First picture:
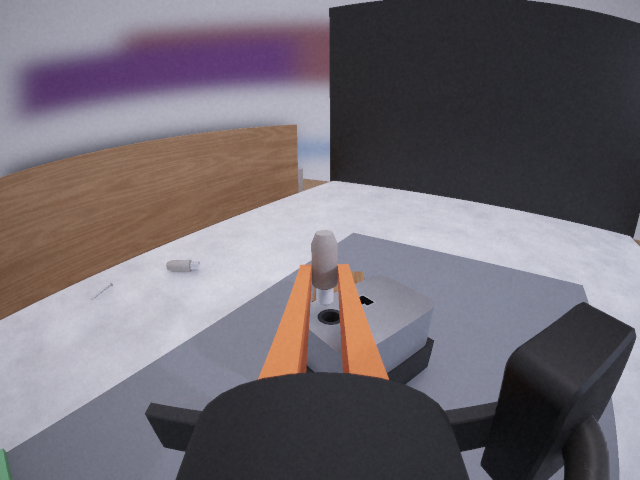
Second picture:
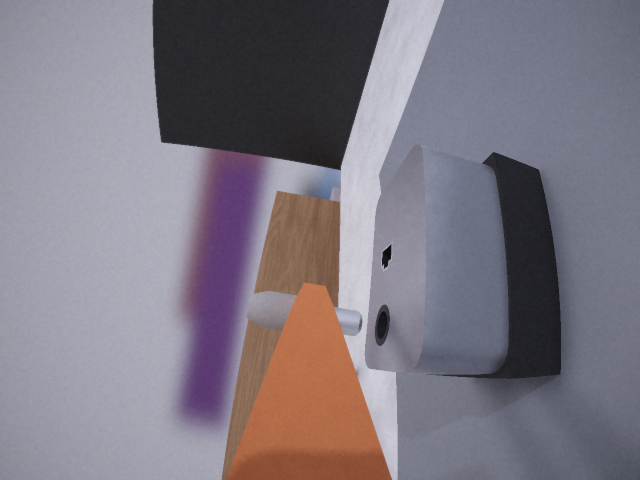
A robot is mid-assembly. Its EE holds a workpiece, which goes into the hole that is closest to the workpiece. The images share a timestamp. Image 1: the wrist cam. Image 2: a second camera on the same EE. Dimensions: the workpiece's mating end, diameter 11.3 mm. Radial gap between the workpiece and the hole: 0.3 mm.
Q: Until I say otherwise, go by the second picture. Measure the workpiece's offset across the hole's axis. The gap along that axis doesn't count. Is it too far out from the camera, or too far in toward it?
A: Too far out from the camera, 6.7 mm.

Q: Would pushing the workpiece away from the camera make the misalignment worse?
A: Yes

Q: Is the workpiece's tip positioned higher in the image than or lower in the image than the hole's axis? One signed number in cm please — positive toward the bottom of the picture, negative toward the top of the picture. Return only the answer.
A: 0.05

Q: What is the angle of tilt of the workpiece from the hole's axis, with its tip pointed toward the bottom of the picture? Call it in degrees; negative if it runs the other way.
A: 1

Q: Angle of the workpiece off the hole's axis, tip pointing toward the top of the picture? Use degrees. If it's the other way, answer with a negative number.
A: -1

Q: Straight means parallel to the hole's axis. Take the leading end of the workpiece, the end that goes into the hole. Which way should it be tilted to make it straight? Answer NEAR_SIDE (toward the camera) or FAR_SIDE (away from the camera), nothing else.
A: FAR_SIDE

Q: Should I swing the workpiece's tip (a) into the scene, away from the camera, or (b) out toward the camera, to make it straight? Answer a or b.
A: a
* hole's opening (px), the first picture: (330, 316)
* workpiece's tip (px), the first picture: (324, 302)
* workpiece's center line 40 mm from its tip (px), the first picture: (324, 245)
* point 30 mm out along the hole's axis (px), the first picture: (331, 276)
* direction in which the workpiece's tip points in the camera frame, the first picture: [0.02, 0.94, 0.34]
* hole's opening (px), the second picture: (382, 325)
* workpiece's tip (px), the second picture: (360, 323)
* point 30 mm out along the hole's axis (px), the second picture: (310, 316)
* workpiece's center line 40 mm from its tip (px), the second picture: (267, 309)
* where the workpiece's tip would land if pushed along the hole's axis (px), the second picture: (376, 325)
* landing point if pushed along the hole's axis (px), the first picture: (324, 311)
